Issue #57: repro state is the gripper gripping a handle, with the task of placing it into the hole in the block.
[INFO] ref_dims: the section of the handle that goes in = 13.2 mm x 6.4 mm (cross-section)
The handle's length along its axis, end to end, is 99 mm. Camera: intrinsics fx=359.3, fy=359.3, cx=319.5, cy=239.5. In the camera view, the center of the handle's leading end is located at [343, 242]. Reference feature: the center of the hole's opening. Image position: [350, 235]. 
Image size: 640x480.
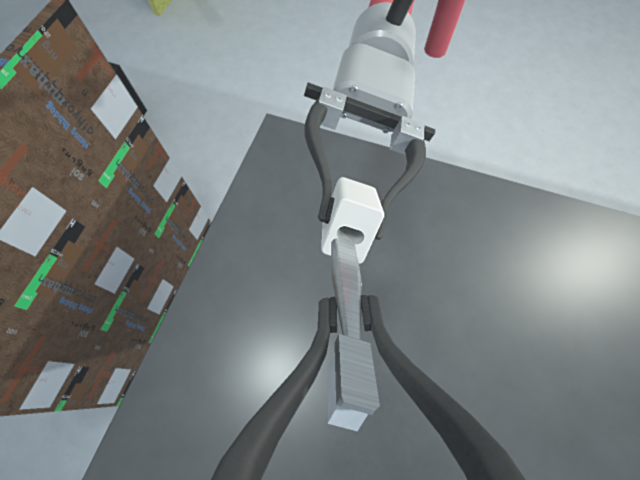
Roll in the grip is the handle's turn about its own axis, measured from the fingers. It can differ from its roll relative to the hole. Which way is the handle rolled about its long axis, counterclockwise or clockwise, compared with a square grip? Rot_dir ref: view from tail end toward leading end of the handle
Clockwise

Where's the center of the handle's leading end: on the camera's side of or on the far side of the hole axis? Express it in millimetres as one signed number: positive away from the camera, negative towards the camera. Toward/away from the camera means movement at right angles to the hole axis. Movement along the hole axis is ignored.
-1.8

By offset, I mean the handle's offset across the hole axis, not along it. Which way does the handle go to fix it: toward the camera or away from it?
Away from the camera, 1.8 mm.

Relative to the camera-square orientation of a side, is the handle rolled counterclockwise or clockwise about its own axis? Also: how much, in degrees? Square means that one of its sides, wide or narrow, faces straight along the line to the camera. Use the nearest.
26.3° clockwise

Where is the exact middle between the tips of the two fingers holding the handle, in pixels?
[348, 299]

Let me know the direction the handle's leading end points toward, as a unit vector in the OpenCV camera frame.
[0.02, -0.44, 0.90]

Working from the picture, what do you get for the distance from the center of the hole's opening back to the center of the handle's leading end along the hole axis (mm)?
11.0

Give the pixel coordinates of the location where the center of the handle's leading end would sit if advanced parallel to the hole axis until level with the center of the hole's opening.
[342, 233]

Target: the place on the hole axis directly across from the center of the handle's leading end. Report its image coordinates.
[351, 244]

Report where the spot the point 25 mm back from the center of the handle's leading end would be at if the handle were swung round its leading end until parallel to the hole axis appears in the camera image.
[345, 267]
